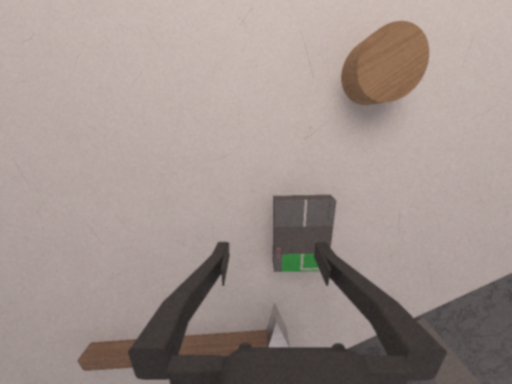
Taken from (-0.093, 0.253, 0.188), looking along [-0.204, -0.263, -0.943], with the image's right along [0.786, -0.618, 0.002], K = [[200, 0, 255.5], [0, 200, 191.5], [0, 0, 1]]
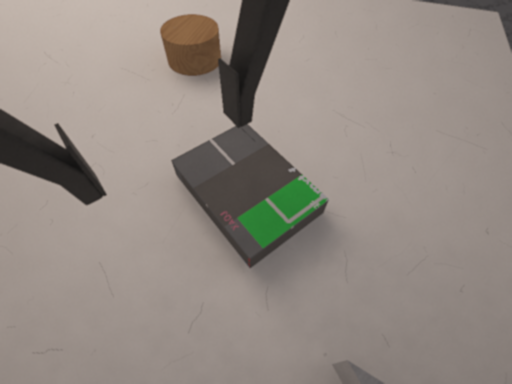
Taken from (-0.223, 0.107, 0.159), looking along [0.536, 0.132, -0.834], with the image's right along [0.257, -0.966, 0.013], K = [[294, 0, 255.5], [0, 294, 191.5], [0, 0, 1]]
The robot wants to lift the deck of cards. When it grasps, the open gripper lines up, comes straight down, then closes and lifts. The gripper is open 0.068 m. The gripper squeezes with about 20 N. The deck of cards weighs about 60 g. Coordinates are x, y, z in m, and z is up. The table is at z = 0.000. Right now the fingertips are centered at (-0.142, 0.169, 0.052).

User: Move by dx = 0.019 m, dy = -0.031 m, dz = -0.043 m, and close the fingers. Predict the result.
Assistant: It's held firmly, and lifts cleanly.
